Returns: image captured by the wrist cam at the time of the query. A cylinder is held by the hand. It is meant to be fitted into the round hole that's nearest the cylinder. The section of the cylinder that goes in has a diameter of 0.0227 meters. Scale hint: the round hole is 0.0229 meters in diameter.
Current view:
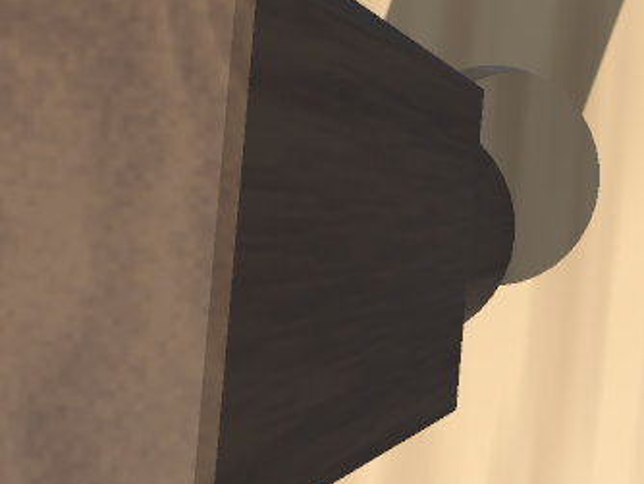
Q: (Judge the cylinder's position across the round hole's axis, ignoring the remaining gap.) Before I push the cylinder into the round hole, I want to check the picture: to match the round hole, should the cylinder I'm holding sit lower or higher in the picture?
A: higher

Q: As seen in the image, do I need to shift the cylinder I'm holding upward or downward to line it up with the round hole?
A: upward

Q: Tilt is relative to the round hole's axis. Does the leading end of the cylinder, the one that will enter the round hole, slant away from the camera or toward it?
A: away

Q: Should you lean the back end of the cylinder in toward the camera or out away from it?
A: away

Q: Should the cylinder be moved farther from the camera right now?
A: No

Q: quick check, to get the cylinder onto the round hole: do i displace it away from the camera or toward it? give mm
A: toward the camera, 4 mm
